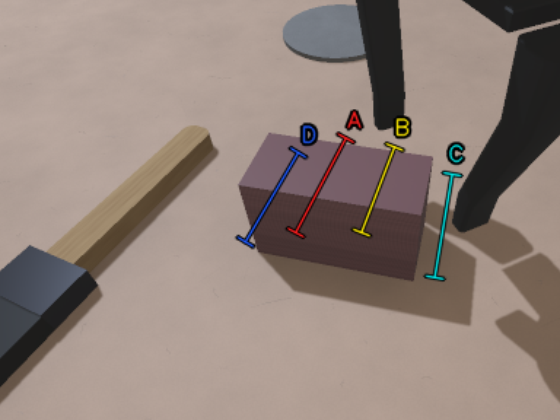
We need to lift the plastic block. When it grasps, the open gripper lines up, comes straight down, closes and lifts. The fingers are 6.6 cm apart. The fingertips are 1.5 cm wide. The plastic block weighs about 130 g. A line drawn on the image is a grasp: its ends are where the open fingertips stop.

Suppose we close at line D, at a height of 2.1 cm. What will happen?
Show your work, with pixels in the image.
Open fingertips: [245, 241] and [298, 152]
Way in: clear.
The fingers overlap it by 2.8 cm from their tips.
Width at the pads: 3.6 cm
Once gripped, the pads press on it head-on.
Weight: about 130 g
Center of mass: [341, 206], 3.8 cm horizontally from the middle of where it's gripped
The pads can hold that.
Answer: It's held firmly, and lifts cleanly.
